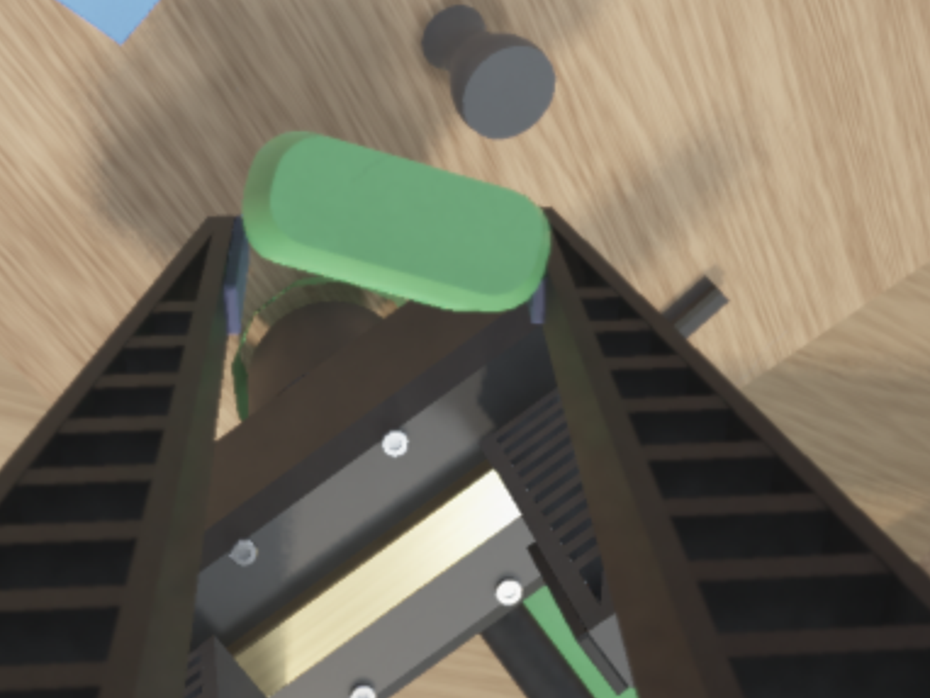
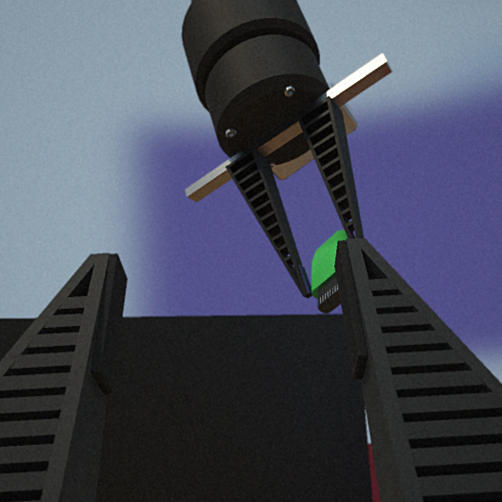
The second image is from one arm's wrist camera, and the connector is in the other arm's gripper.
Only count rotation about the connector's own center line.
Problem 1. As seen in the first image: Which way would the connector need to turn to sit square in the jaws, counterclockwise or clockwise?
Counterclockwise
